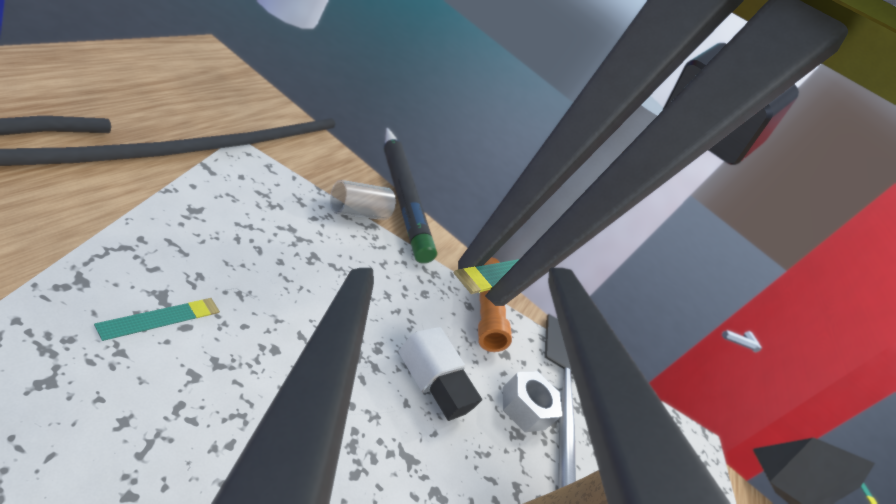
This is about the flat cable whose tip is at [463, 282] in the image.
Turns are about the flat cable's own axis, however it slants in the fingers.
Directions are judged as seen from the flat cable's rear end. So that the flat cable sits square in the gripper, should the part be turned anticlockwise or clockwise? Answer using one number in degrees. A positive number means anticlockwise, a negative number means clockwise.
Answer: -6.0
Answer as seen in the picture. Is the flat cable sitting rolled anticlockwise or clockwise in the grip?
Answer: clockwise
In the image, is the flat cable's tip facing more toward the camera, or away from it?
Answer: toward
